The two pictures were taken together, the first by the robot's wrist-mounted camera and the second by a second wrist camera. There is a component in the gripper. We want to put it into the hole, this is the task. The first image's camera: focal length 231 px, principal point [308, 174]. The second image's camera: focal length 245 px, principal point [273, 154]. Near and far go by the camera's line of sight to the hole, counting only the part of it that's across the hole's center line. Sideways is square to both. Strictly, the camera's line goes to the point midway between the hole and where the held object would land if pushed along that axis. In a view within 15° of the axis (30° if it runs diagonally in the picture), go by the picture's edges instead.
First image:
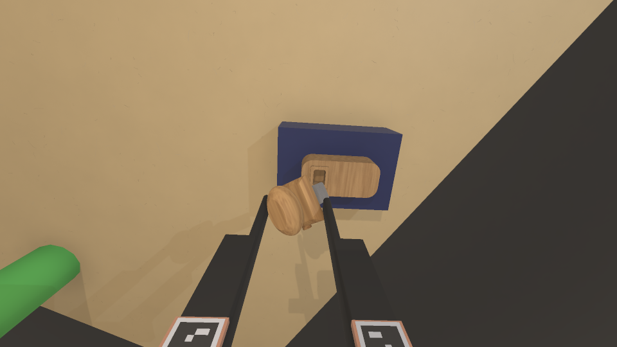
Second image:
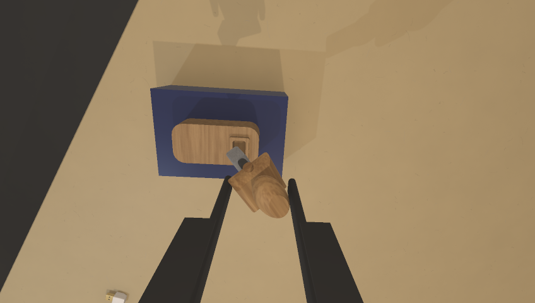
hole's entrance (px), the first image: [319, 177]

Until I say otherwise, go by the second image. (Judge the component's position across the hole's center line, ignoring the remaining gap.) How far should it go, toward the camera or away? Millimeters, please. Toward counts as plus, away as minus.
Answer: -3 mm

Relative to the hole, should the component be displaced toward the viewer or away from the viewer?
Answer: Away from the viewer
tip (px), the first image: [321, 192]
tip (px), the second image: [235, 156]
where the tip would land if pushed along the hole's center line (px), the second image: [239, 146]
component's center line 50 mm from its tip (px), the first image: [293, 205]

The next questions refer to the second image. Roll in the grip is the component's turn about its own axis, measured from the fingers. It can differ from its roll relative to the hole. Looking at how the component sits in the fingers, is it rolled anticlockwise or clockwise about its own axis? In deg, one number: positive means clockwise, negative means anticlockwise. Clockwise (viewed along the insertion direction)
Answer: -30
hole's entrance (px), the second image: [239, 149]

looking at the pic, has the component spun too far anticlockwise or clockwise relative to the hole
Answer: anticlockwise

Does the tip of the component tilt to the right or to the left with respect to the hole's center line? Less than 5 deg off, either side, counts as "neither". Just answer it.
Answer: left

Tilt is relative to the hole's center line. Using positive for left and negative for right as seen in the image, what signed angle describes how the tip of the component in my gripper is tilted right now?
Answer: 30°
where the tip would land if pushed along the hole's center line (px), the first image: [318, 181]
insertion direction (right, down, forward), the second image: [-0.03, -0.33, 0.94]
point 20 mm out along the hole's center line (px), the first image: [320, 185]
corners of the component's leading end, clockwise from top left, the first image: [312, 186], [322, 181], [329, 198], [319, 202]
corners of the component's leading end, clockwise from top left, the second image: [225, 153], [236, 145], [245, 158], [234, 166]
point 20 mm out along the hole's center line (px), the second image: [236, 156]
